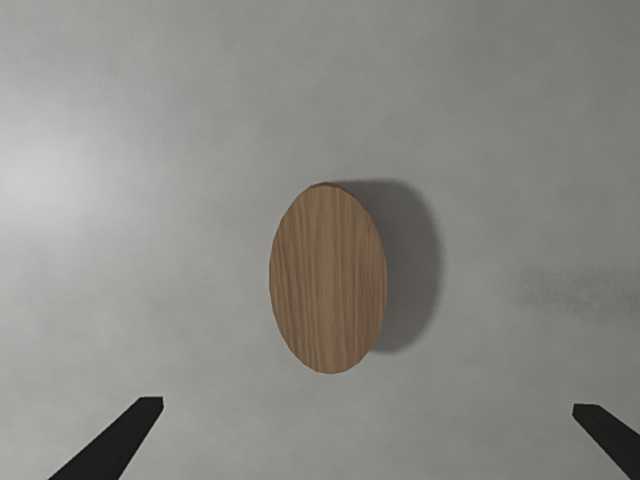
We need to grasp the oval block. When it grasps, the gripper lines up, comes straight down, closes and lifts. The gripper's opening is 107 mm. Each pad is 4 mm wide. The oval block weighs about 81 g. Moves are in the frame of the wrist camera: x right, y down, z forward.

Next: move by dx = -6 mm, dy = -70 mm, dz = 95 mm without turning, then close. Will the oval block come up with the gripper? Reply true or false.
false

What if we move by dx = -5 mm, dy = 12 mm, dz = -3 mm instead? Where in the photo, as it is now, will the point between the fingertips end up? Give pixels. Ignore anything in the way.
[346, 458]
